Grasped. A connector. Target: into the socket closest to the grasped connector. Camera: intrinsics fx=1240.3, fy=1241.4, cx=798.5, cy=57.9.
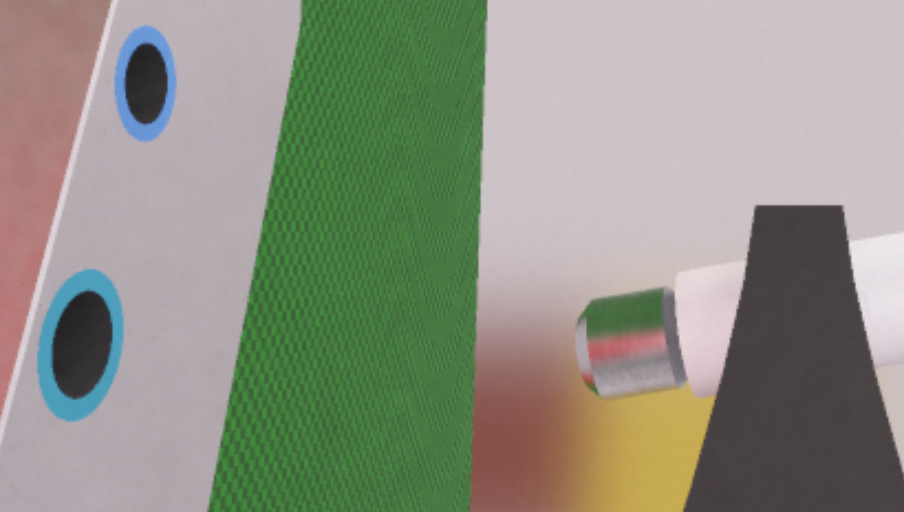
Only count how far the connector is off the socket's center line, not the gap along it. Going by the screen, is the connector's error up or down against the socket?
The error is down on the screen.

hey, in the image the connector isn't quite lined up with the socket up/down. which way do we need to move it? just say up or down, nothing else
up

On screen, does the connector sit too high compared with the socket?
No

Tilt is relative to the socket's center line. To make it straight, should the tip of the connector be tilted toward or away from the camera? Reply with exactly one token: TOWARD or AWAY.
TOWARD

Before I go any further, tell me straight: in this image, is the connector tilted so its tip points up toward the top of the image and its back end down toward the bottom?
No

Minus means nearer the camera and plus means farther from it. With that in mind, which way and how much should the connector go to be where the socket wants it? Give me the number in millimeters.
+1 mm

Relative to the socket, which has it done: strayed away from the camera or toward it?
toward
